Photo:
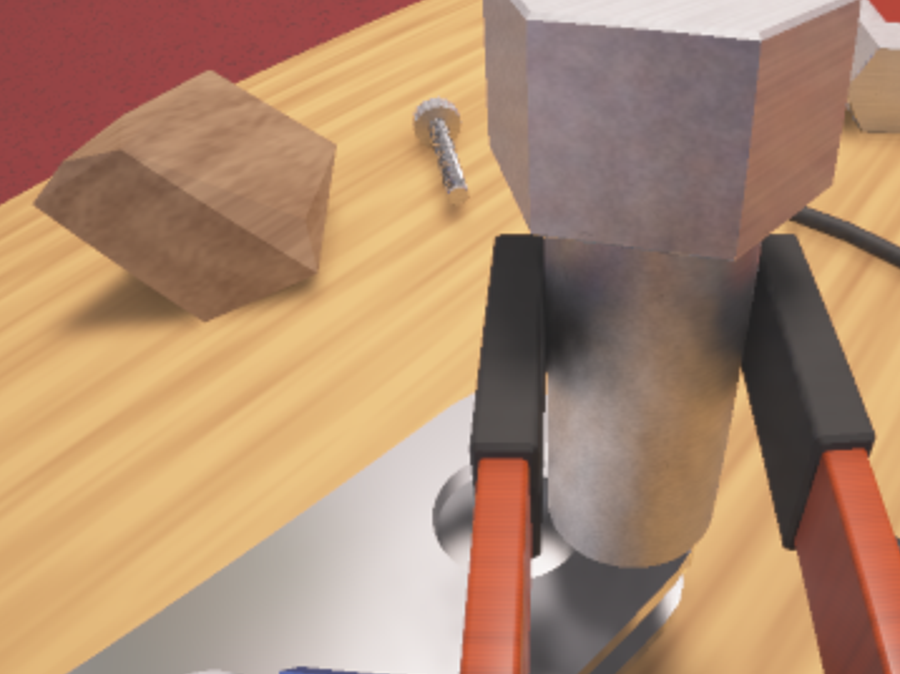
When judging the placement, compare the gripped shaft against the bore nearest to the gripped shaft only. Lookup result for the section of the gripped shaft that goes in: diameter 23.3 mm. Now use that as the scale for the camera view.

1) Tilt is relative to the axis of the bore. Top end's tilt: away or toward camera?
away

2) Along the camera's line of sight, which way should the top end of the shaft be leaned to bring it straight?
Toward the camera

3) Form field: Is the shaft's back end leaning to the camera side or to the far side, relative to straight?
The back end leans 4° to the far side.

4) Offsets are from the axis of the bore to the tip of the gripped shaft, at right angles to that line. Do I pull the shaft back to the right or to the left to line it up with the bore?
left

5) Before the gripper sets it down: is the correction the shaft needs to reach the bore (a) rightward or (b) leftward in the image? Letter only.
b

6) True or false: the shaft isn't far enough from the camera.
True

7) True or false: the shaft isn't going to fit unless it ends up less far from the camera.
False

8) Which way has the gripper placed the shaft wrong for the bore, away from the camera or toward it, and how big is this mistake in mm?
Toward the camera, 4 mm.
